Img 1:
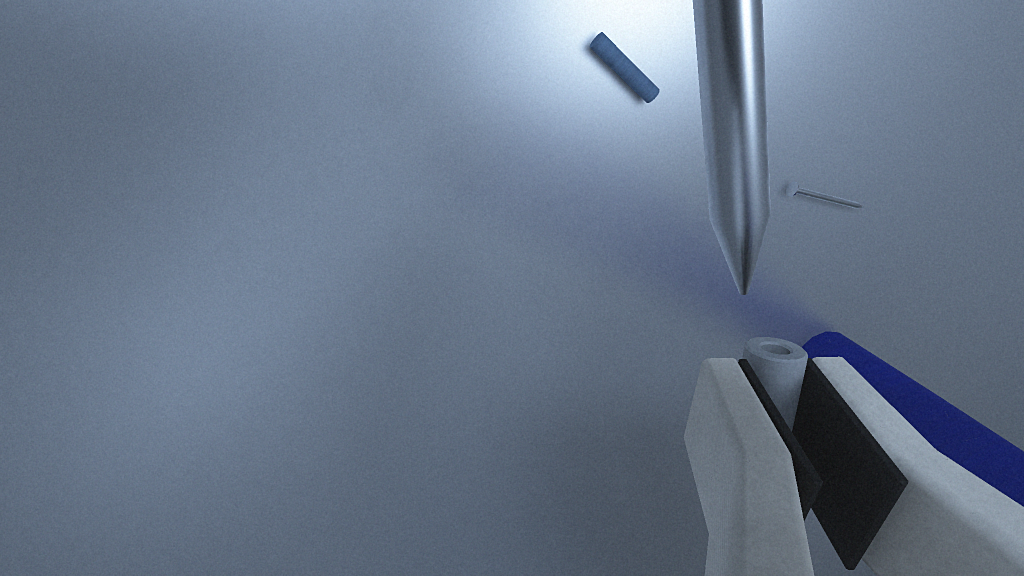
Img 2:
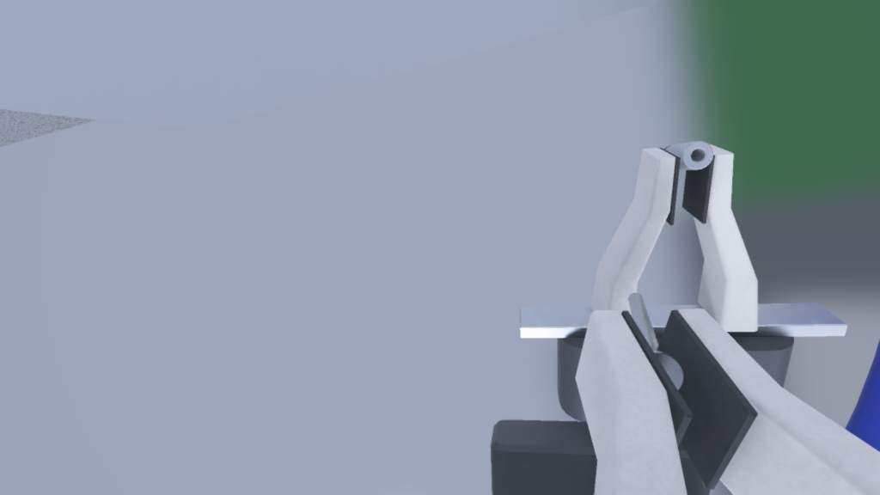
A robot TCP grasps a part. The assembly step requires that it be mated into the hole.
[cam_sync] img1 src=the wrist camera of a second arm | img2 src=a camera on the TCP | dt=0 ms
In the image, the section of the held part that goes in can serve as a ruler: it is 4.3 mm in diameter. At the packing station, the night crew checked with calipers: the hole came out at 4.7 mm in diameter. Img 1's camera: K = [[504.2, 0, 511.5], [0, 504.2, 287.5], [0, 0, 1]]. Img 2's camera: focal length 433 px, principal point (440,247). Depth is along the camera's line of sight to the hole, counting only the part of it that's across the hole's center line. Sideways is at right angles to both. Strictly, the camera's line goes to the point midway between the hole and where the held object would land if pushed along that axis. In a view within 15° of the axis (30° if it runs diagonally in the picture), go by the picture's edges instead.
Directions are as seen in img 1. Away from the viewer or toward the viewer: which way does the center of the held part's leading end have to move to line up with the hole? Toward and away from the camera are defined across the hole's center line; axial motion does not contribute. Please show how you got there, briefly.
Img 1: tip at (743,293), hole at (775,347)
Img 2: tip at (634,293), hole at (698,155)
Let g be the gap along the axis, d the offset away from img 1's camera, and s the offset to the right in img 1
s ≈ -4.1 mm
In img 1 it looks 3.8 mm out along the axis: 0.92 g + 0.38 d + 0.01 s = 3.8
In img 2 it looks 42.7 mm across the axis (down is positive): -0.86 d + 0.5 s = 42.7
Solving: g = 25.7 mm, d = -52.0 mm
Answer: away
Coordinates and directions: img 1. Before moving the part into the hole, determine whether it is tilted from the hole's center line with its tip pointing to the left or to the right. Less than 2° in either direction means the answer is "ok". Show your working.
Tip at (743,293)
20 mm back along its center line: (727,20)
If it were straight, that would be at (789,13)
The difference has a component of 58.2 px to the left
At about 16.3 px/mm, that's 58.2 / 16.3 = 3.6 mm
Its rear end leans asin(3.6 / 20) = 10° that way, so its tip points to the right
Answer: right
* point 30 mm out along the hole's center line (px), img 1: (808,176)
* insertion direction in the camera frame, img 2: [0.15, -0.17, 0.97]
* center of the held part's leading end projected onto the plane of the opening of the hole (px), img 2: (614,275)
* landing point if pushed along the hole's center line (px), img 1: (703,542)
